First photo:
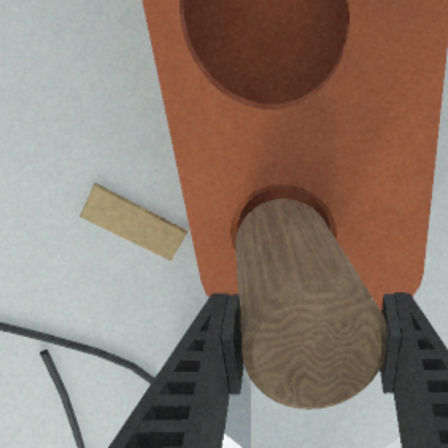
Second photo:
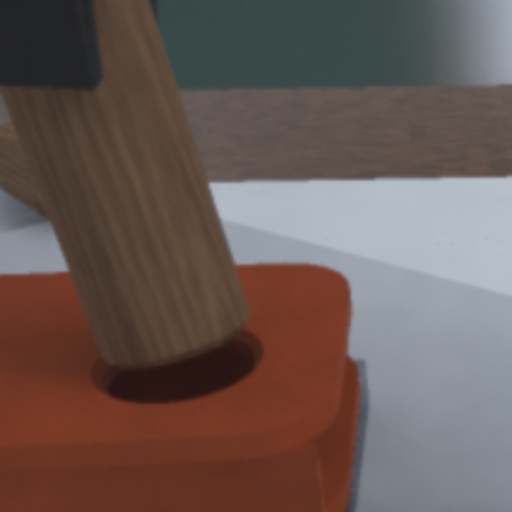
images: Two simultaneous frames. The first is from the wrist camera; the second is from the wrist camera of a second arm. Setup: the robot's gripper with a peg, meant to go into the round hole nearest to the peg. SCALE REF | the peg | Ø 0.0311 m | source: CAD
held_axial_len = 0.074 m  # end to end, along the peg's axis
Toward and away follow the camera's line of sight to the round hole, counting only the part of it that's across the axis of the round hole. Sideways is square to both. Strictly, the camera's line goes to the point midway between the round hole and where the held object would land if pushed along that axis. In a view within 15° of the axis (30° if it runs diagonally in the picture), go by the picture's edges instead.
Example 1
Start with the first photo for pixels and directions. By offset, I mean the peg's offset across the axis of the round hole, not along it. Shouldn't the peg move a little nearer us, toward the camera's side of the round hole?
Yes
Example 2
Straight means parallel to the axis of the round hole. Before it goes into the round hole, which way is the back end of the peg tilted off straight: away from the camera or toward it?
The back end is tilted 12° toward the camera.
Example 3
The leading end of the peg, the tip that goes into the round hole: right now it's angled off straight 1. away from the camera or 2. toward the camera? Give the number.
1
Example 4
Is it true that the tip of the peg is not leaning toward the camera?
Yes
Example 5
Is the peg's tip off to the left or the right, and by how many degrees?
The left, 7°
